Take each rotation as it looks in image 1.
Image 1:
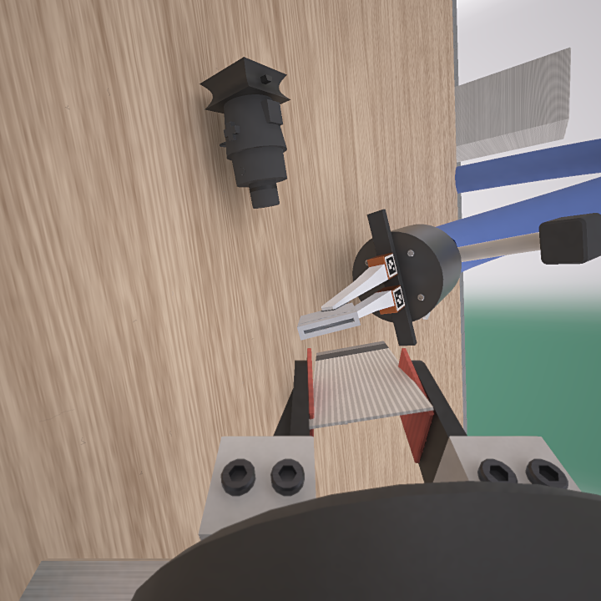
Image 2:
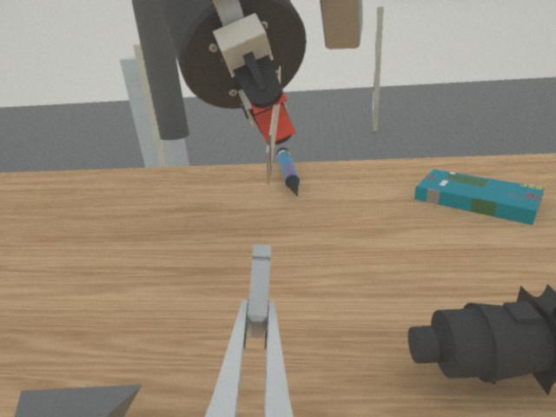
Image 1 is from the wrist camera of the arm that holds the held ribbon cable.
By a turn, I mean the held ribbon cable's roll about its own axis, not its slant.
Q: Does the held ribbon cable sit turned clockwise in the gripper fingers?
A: No

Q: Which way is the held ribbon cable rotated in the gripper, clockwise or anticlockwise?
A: Anticlockwise

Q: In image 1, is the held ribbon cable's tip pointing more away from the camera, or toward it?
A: Away
